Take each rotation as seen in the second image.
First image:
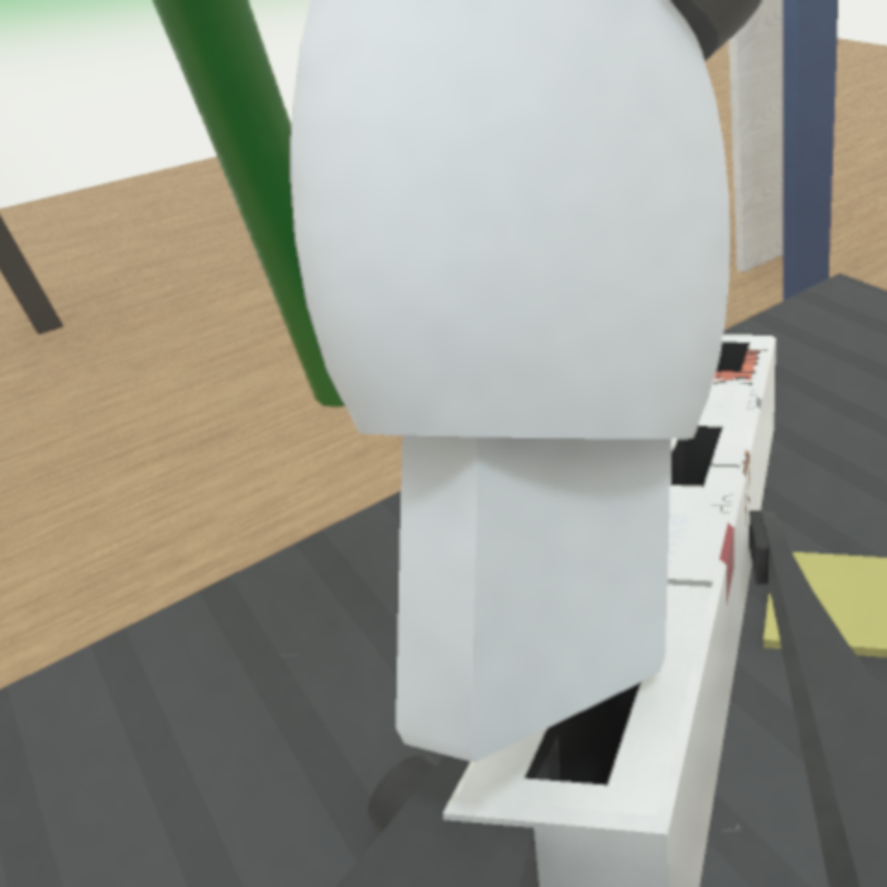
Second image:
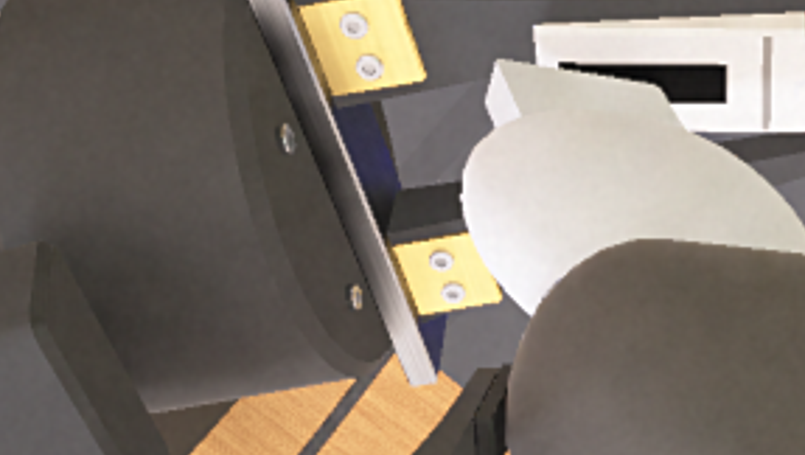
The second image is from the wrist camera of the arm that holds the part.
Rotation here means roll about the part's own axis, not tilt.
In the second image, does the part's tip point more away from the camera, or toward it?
Away
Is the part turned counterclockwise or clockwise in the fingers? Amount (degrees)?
20° clockwise
